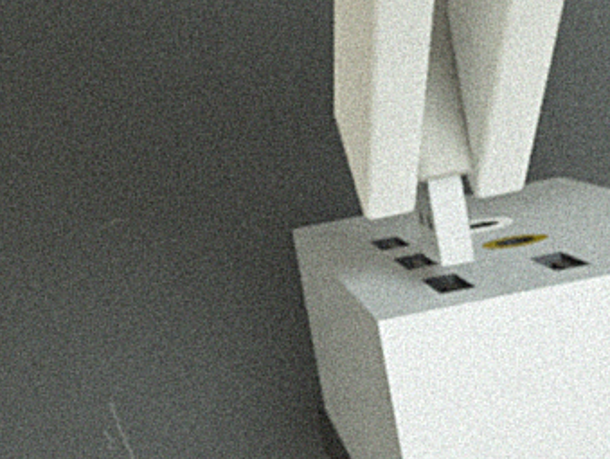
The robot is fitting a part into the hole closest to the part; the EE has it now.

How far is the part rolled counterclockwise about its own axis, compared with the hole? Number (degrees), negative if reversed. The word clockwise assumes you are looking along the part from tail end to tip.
0.0
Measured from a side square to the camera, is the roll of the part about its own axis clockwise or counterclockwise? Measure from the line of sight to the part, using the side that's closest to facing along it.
counterclockwise
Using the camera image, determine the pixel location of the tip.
(448, 258)
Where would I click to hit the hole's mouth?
(447, 283)
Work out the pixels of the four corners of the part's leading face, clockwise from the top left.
(423, 255), (454, 249), (475, 261), (442, 268)
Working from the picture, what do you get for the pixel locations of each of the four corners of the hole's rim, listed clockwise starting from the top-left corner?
(420, 279), (454, 272), (477, 287), (440, 294)
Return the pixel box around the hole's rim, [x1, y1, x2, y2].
[420, 272, 477, 294]
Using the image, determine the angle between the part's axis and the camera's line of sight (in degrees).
79.7°
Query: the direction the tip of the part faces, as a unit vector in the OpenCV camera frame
[0.18, 0.98, 0.09]
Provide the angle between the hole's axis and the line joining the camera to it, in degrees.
78.6°
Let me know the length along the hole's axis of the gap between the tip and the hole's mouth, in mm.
3 mm
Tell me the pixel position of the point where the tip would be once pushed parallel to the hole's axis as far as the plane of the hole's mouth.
(452, 282)
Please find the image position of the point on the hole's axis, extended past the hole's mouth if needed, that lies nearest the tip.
(443, 259)
